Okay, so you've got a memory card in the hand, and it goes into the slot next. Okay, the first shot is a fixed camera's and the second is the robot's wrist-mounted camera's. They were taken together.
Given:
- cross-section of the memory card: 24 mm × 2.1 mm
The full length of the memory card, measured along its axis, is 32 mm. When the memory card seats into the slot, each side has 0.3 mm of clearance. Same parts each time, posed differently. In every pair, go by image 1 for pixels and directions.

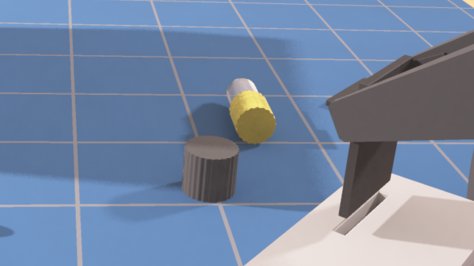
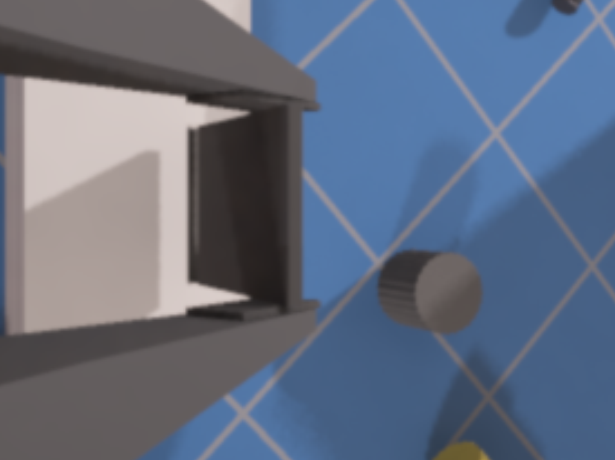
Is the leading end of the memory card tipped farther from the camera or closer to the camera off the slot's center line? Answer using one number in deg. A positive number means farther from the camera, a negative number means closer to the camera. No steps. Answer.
0

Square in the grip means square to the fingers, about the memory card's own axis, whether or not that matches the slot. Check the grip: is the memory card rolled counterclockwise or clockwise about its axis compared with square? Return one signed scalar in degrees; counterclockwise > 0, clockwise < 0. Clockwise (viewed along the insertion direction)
0

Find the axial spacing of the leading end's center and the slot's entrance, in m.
0.0036

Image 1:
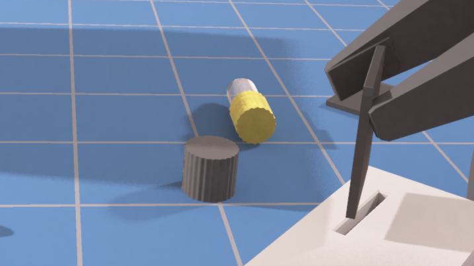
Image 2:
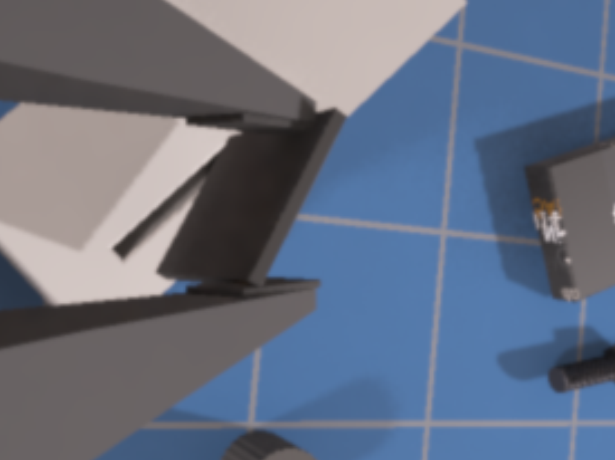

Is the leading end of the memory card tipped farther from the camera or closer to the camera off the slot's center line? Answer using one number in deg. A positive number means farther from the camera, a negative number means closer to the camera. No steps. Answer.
3

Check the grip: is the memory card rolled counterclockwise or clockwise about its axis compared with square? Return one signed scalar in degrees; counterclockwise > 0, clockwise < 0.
-31

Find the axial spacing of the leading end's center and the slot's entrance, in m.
0.0049

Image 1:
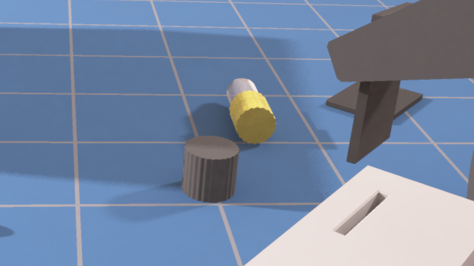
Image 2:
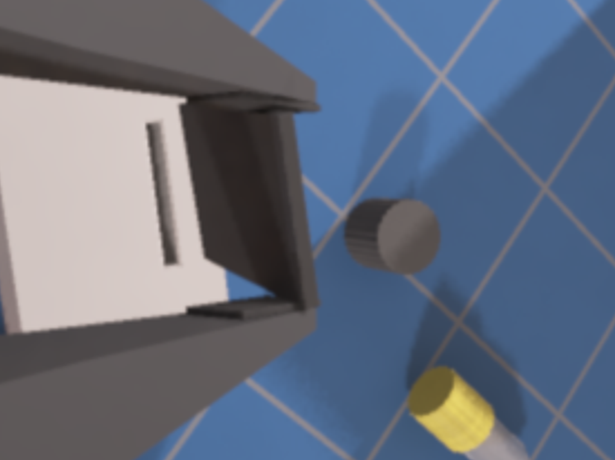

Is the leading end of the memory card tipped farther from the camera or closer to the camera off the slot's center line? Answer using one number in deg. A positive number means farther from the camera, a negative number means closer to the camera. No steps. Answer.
-7

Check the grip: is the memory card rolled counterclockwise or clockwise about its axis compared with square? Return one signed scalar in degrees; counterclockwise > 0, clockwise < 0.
13

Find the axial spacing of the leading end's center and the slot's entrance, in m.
0.0170
